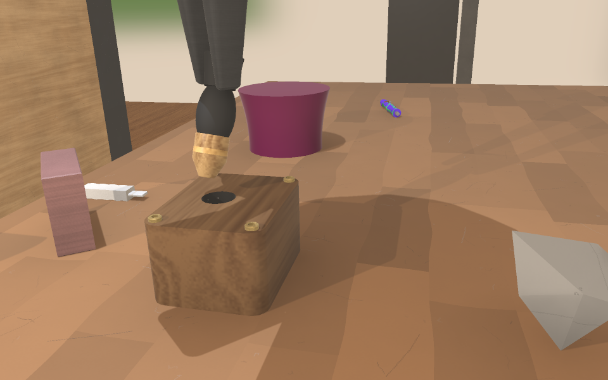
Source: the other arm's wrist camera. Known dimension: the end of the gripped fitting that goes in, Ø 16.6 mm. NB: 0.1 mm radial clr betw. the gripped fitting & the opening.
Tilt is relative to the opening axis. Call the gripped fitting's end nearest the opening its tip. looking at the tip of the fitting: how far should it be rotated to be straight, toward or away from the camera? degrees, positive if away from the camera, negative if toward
+14.7°

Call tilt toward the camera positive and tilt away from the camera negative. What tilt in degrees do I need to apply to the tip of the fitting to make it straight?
-14.7°

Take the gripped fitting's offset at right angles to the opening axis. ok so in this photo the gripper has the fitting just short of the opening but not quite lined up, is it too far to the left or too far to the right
too far to the left

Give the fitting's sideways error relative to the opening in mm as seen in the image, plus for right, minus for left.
-5 mm

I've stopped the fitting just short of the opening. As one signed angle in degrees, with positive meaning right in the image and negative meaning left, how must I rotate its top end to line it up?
-13.1°

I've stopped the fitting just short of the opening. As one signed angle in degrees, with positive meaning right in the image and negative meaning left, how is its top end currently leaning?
13.1°
